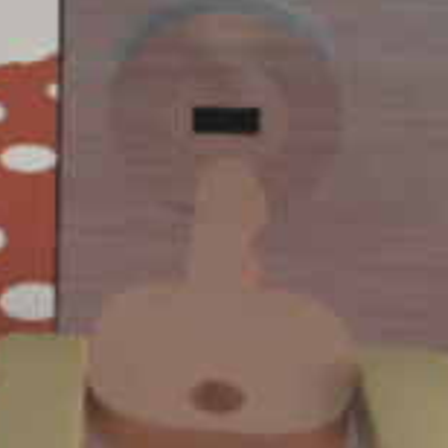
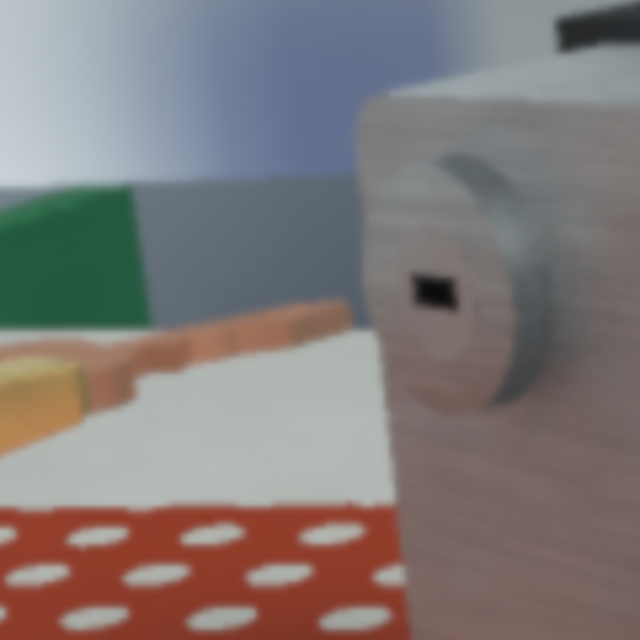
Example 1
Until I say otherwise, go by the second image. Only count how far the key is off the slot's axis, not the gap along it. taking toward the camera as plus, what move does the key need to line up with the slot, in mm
-0.6 mm
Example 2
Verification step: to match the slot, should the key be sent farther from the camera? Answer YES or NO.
YES
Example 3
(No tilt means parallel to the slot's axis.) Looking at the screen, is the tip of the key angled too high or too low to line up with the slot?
Too low
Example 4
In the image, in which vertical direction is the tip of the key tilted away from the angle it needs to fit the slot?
Down
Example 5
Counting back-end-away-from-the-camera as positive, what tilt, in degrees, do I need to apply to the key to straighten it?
-3 degrees
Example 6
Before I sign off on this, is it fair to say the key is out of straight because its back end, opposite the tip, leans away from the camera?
Yes
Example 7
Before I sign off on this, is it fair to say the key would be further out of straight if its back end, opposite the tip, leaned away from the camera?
Yes
